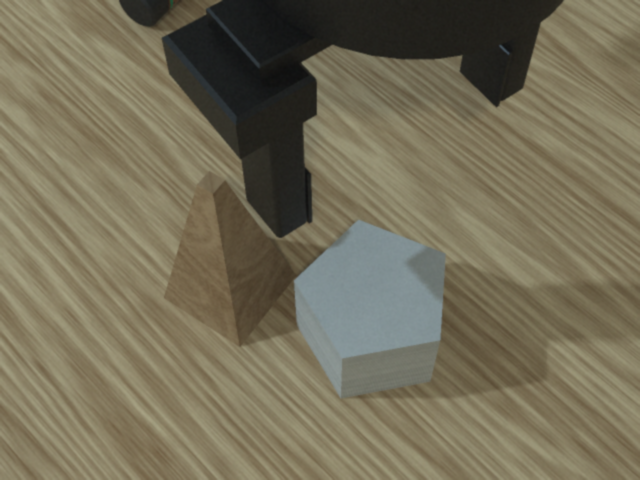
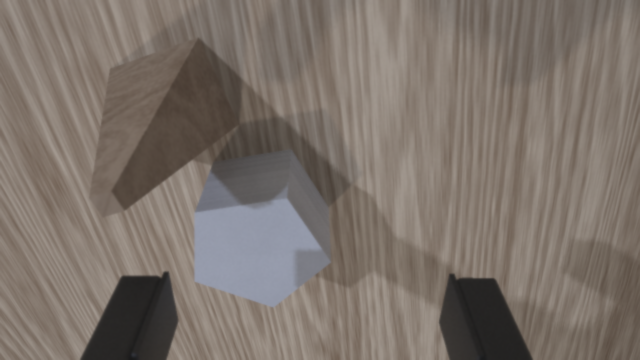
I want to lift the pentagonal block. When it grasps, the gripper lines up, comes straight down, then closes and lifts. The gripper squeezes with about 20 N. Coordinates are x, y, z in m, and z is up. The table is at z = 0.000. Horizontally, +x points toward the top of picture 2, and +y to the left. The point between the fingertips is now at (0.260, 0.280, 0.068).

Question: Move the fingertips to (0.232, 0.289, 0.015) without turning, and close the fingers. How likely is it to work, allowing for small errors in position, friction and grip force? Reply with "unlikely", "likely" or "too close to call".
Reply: too close to call
